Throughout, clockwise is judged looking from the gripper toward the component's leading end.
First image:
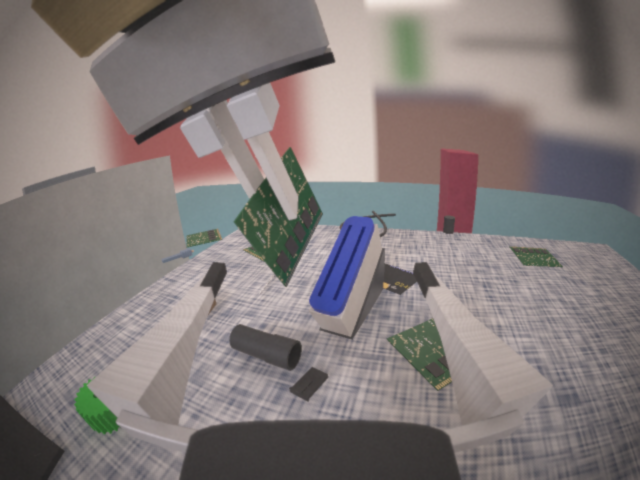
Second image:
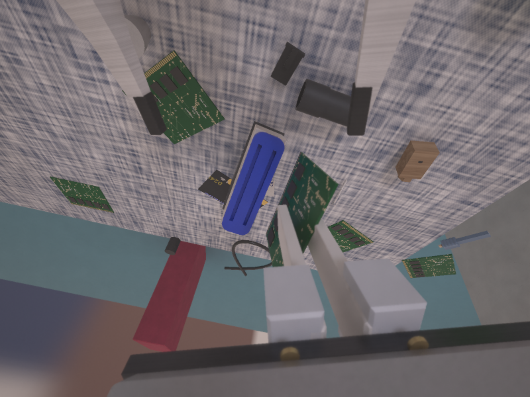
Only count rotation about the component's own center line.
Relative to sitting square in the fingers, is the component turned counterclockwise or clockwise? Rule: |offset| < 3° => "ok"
clockwise
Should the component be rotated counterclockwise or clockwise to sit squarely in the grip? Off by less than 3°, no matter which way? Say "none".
counterclockwise
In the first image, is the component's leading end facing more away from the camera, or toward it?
away
